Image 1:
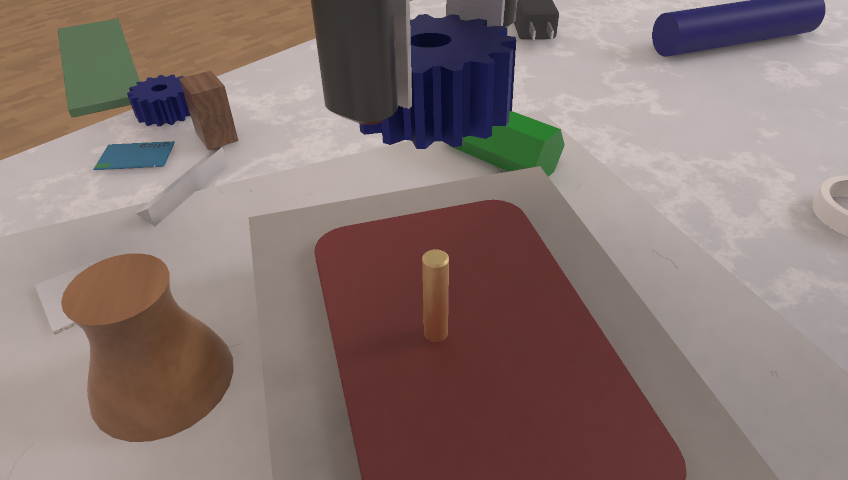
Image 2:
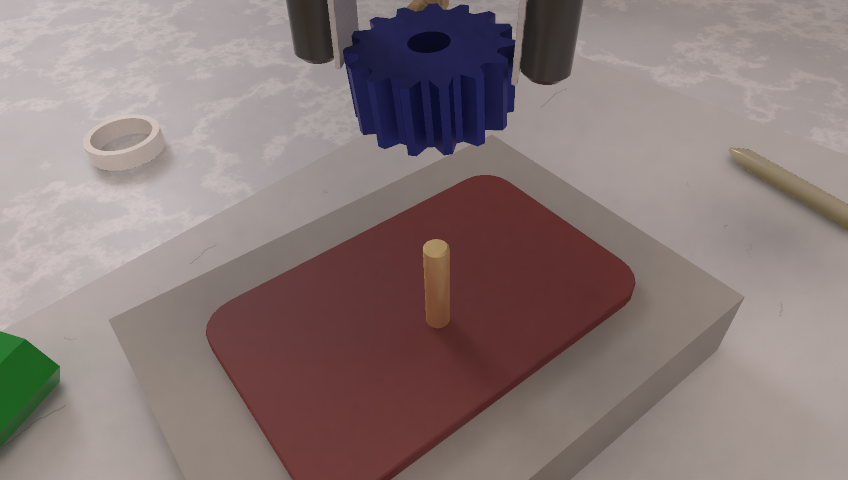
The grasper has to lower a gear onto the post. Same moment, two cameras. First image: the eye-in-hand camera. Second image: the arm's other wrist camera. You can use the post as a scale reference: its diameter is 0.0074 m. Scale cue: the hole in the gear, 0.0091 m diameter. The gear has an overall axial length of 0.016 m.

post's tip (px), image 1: (435, 256)
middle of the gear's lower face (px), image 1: (431, 110)
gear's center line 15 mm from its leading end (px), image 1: (429, 43)
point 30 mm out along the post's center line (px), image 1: (435, 164)
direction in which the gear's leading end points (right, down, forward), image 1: [0.03, 0.79, 0.61]
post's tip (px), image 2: (436, 246)
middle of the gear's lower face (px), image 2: (434, 107)
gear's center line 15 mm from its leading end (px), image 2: (429, 45)
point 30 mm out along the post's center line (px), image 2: (433, 157)
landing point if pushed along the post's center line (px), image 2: (437, 248)
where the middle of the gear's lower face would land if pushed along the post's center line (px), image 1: (432, 257)
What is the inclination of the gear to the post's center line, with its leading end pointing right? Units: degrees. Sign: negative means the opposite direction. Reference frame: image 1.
1
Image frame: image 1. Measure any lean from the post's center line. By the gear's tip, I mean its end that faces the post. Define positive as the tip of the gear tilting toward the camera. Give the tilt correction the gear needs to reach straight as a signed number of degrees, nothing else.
-4
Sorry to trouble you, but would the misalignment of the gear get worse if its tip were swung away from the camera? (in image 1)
No
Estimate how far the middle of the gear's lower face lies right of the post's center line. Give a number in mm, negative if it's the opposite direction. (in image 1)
-0.8
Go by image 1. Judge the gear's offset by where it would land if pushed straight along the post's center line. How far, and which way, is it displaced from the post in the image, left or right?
0.8 mm left
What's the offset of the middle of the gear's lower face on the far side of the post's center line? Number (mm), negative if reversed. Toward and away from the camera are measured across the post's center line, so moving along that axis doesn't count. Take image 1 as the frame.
-0.2
